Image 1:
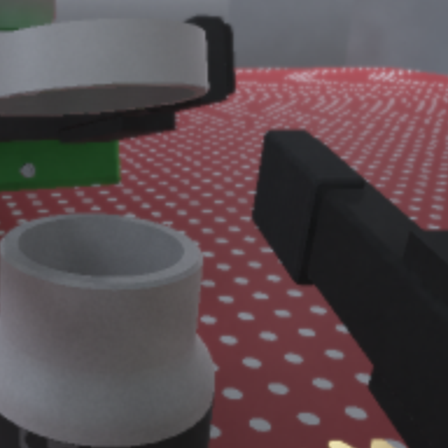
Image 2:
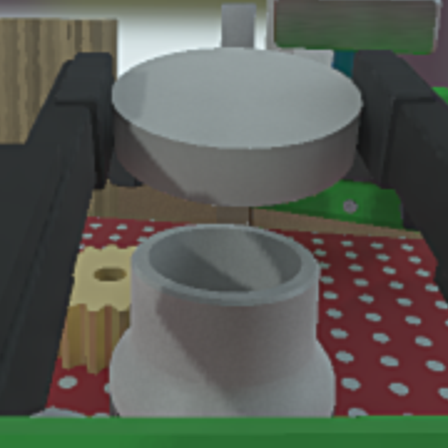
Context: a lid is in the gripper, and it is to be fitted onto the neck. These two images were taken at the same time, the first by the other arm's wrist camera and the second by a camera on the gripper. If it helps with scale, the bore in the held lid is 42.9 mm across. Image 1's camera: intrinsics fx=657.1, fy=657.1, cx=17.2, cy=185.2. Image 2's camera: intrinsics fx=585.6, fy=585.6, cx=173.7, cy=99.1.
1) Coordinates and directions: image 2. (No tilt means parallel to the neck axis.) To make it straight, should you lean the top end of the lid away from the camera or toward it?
away

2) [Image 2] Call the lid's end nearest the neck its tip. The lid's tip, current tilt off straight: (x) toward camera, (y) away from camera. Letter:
y

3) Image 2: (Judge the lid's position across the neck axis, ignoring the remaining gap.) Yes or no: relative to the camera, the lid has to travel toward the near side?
No

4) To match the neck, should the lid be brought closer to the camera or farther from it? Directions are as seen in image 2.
Farther

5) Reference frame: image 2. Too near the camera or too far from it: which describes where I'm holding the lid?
Too near the camera.

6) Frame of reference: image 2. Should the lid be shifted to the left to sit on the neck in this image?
Yes

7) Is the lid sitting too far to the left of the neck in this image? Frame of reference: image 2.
No

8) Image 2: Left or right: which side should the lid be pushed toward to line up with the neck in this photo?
left
